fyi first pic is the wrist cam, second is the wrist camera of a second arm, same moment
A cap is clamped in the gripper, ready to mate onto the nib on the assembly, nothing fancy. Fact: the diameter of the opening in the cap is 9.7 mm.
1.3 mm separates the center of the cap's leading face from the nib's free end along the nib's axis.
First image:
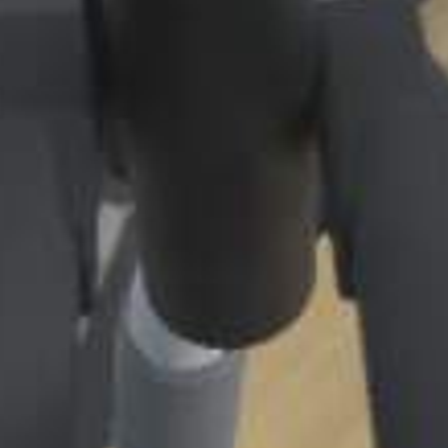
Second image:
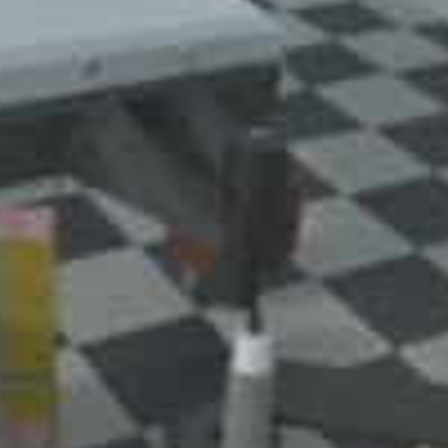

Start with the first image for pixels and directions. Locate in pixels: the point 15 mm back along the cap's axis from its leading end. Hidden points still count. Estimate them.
[221, 152]
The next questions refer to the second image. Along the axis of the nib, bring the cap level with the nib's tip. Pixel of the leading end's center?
[232, 305]
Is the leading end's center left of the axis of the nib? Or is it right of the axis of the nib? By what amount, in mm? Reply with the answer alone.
5.7 mm left
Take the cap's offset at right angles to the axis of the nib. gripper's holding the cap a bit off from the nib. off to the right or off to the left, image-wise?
to the left
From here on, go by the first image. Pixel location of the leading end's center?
[230, 271]
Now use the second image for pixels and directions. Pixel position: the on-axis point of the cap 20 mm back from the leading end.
[243, 222]
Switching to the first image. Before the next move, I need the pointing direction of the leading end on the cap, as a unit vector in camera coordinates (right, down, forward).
[0.01, 0.72, 0.70]
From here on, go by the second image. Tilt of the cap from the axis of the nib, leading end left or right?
Left
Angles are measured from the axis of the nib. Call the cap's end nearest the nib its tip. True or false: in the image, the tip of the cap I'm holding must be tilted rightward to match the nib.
True
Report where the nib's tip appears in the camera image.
[255, 309]
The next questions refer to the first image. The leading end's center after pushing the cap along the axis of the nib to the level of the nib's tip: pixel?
[229, 281]
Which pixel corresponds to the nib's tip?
[191, 216]
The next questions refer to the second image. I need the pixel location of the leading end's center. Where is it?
[232, 300]
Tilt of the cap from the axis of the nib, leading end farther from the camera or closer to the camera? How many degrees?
4° closer
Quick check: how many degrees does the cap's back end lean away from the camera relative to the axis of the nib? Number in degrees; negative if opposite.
4
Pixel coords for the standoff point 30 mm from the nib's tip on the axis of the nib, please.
[265, 194]
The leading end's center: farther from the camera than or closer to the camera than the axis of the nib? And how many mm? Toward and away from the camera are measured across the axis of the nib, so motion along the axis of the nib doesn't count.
1.4 mm farther
